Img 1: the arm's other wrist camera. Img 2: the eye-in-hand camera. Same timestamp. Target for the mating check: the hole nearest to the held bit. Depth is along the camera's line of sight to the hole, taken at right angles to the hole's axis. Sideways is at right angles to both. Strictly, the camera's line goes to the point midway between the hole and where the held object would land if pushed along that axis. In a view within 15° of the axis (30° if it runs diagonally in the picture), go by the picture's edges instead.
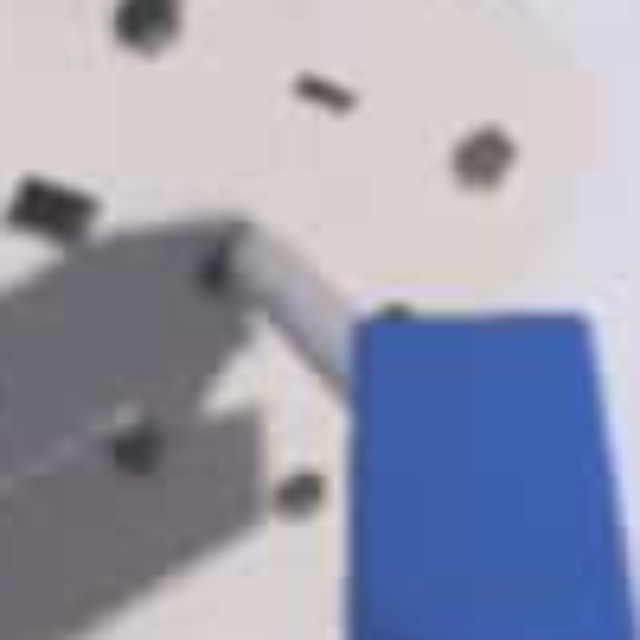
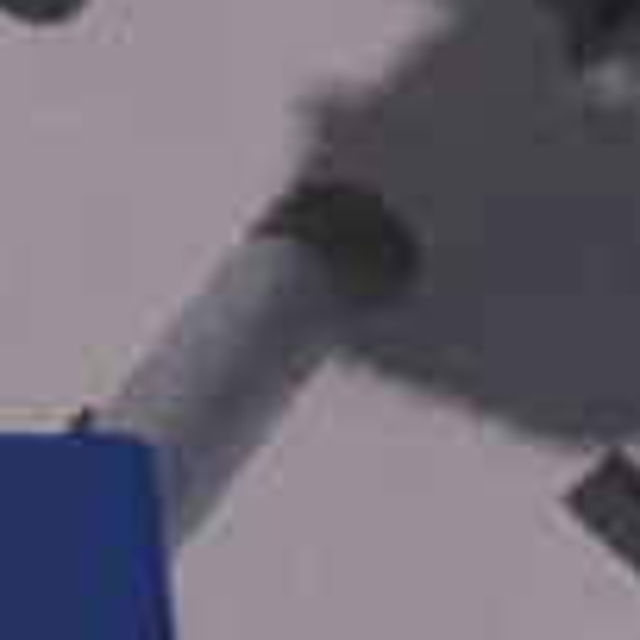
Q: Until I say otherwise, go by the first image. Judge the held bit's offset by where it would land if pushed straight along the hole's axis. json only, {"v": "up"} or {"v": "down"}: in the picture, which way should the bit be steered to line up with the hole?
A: {"v": "down"}
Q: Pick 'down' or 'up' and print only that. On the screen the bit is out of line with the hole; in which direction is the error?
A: up
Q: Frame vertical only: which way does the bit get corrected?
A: Toward the bottom
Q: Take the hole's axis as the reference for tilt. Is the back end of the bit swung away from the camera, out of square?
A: Yes
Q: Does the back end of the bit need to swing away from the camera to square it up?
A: No
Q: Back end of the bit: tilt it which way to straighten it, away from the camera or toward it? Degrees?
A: Toward the camera, 3°
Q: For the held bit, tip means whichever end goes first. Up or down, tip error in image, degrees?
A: Up 2°
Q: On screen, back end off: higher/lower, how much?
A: Lower, 2°
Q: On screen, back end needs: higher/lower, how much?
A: Higher, 2°
